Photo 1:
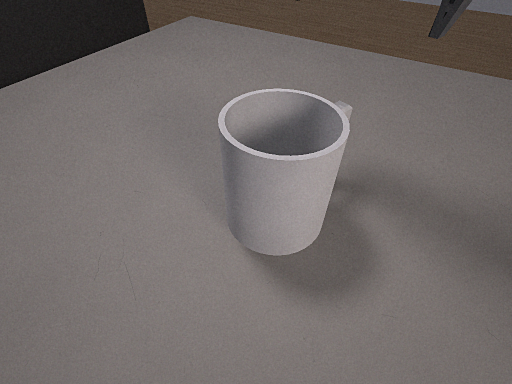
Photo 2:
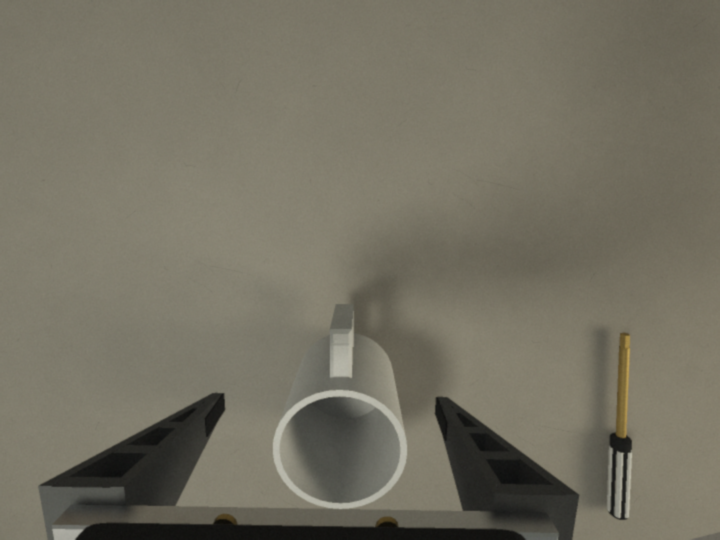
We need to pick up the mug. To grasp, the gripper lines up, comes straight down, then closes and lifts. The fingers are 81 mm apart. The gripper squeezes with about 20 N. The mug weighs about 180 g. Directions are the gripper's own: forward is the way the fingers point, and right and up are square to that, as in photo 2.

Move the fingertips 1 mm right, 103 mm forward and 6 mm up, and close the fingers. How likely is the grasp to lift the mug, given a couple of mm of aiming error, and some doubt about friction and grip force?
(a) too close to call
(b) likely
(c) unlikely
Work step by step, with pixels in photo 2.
Open fingertips: [283, 307] and [404, 309]
Their height above the table: 19 mm
Way in: clear.
The fingers overlap it by 50 mm from their tips.
Width at the pads: 11 mm
Once gripped, the pads press on it head-on.
Weight: about 180 g
Center of mass: [343, 394], 54 mm horizontally from the middle of where it's gripped
The pads can hold that.
Answer: b

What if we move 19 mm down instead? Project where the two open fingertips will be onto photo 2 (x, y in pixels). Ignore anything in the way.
[227, 445] and [432, 448]

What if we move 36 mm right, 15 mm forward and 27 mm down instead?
[321, 439] and [505, 442]

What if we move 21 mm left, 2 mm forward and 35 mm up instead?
[164, 311] and [382, 316]

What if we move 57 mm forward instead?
[264, 342] and [413, 345]
